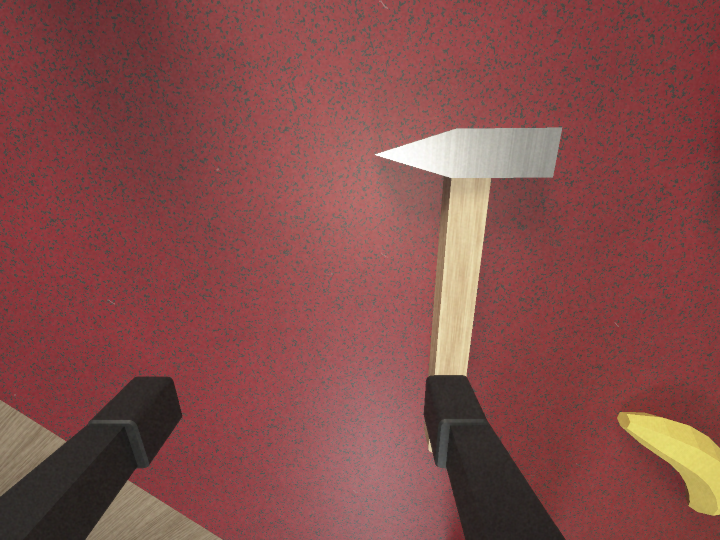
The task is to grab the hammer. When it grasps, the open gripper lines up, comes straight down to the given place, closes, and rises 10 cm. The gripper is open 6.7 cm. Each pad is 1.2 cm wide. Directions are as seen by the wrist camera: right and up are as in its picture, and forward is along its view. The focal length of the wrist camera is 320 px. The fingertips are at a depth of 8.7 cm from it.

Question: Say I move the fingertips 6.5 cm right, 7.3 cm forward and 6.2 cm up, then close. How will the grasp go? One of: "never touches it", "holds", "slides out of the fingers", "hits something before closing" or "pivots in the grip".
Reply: holds

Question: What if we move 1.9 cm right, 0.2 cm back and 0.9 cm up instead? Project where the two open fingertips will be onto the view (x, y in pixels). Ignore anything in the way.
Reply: (244, 365) and (495, 363)

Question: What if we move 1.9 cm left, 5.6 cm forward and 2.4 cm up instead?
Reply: (208, 293) and (357, 292)

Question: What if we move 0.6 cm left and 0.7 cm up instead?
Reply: (155, 373) and (401, 371)

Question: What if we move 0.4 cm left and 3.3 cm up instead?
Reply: (163, 276) and (408, 274)
